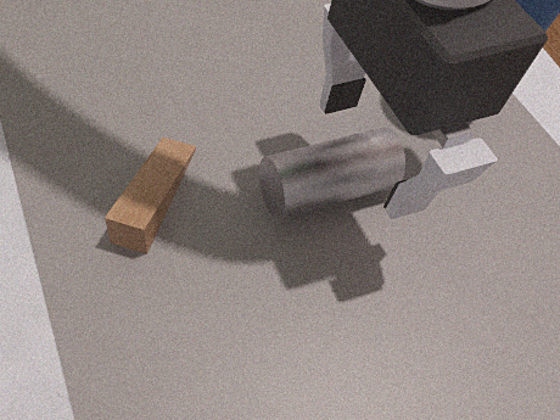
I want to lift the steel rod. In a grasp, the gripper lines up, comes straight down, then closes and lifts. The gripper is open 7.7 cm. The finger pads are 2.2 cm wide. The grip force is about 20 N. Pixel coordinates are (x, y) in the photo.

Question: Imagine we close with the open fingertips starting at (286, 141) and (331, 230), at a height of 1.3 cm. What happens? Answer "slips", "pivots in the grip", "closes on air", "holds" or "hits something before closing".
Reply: holds
